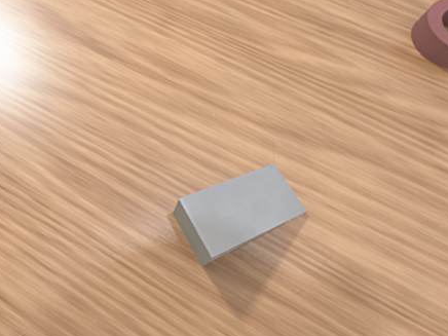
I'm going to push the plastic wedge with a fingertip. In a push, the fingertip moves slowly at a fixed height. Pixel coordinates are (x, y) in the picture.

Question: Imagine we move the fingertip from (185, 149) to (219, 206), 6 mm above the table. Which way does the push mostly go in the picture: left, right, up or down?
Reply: down

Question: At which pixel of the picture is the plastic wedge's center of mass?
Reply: (228, 215)

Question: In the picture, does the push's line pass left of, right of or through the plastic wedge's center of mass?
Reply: Through it

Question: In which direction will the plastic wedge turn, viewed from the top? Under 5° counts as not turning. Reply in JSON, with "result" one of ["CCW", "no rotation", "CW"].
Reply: {"result": "no rotation"}
